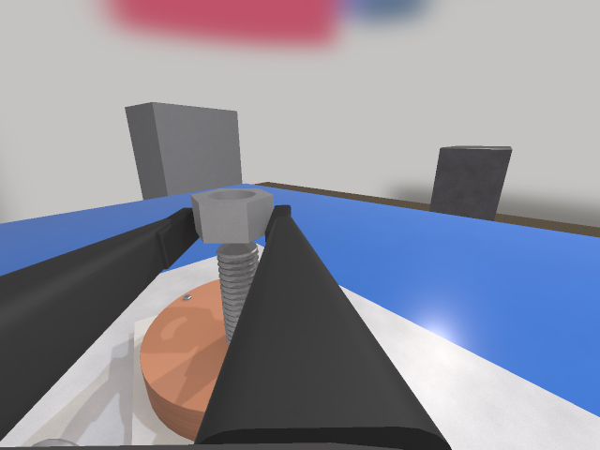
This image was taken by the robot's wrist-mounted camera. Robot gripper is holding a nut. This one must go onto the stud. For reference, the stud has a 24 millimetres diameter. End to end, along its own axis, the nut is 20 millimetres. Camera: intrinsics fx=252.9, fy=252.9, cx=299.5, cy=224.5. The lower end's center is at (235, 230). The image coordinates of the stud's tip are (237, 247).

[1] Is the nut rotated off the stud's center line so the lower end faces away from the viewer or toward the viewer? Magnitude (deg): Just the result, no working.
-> 0.0°
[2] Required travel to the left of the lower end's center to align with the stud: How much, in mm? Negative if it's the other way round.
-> 0
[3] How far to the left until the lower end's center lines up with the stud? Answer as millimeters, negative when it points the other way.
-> 0
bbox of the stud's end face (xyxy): [217, 240, 256, 255]
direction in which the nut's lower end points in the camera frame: [0.00, 0.95, 0.32]
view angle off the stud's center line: 67.1°
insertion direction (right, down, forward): [0.00, 0.95, 0.32]
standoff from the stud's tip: 10 mm
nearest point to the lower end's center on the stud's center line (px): (236, 230)
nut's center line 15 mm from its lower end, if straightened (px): (232, 204)
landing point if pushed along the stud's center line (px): (236, 247)
